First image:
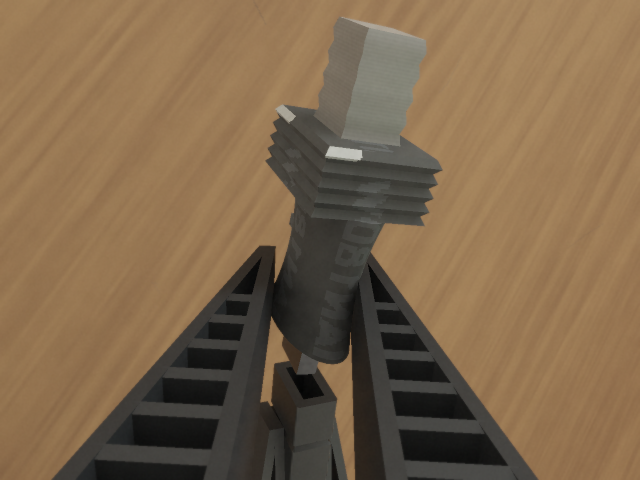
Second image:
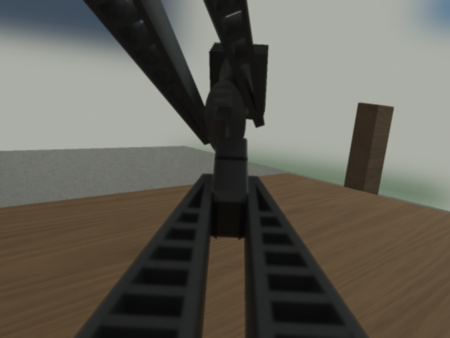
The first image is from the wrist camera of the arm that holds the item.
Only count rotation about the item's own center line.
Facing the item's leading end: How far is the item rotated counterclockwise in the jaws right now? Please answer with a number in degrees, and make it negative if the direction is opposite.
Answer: -20.8
